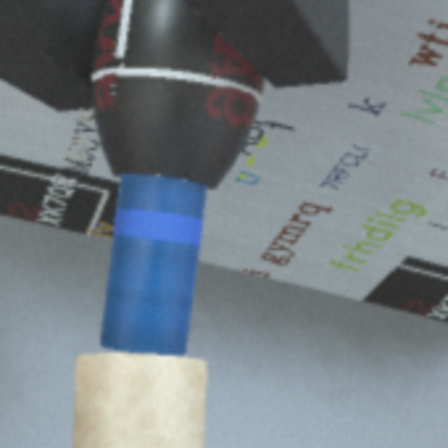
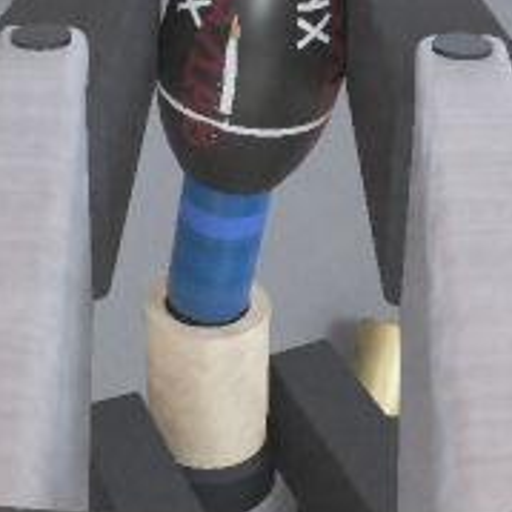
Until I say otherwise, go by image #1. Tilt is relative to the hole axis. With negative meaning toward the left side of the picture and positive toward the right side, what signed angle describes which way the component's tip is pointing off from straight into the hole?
-5°
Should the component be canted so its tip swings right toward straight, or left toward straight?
Right
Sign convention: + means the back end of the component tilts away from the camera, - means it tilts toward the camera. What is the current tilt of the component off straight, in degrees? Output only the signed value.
-8
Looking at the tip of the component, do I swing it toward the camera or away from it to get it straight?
Toward
